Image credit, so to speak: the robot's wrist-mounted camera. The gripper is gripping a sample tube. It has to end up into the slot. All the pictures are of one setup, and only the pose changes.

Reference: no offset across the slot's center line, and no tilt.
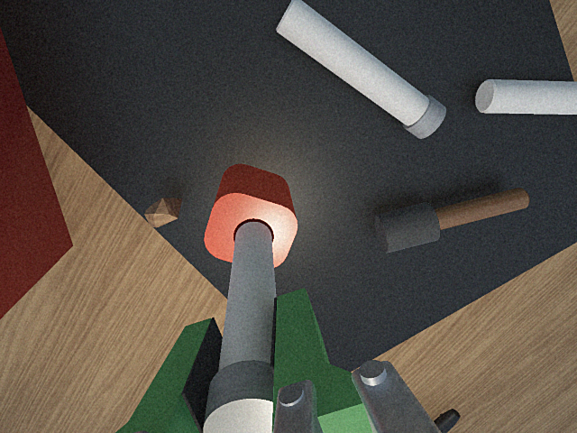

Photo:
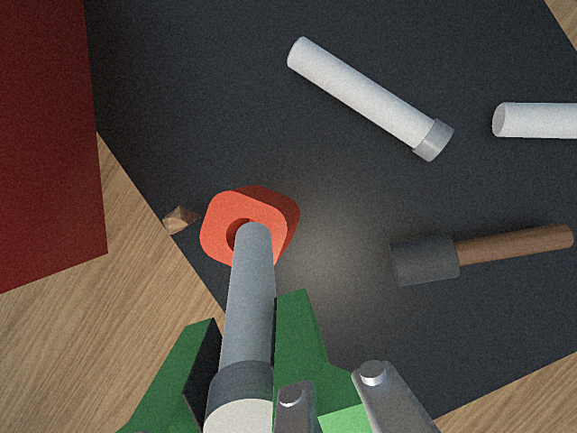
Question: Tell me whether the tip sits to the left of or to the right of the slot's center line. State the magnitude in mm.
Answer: right, 5.5 mm
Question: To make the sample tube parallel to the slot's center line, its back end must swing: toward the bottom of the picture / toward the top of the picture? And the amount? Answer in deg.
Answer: up, 16 degrees
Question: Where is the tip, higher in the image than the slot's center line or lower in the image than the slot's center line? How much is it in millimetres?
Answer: higher, 1.1 mm
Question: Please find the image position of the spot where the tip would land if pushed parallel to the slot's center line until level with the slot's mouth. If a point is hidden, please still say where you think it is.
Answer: x=255, y=235

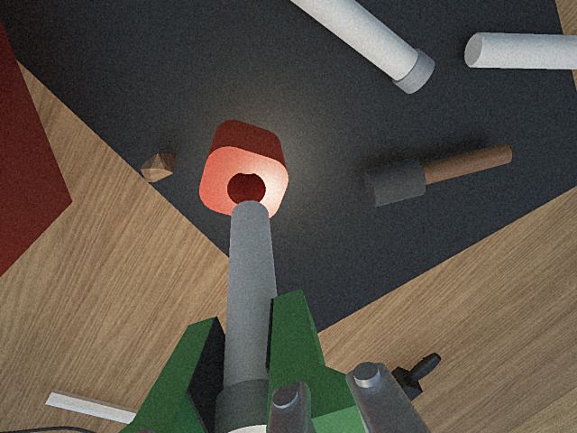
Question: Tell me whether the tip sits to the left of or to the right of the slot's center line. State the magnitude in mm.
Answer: right, 1.9 mm
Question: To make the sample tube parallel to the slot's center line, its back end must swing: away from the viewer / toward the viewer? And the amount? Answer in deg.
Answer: toward, 6 degrees
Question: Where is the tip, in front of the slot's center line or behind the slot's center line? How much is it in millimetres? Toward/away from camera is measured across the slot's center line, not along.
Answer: behind, 3.7 mm
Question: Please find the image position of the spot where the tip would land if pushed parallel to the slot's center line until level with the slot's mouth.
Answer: x=250, y=196

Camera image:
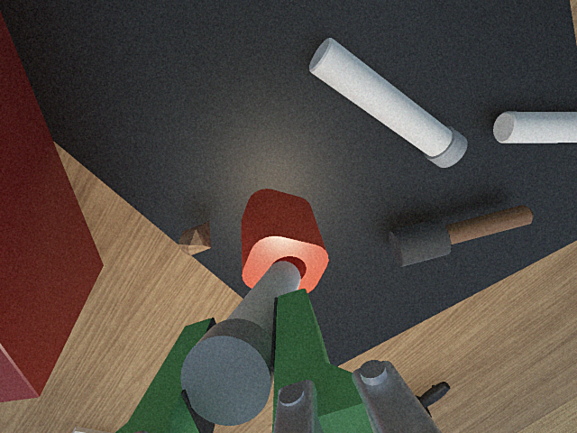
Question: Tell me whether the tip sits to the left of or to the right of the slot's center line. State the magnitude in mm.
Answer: left, 2.8 mm
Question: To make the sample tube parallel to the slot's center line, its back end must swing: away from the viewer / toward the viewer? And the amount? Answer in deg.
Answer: away, 31 degrees
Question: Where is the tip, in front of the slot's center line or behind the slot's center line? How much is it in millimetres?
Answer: in front, 2.6 mm
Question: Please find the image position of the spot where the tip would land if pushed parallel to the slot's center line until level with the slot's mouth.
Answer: x=281, y=268
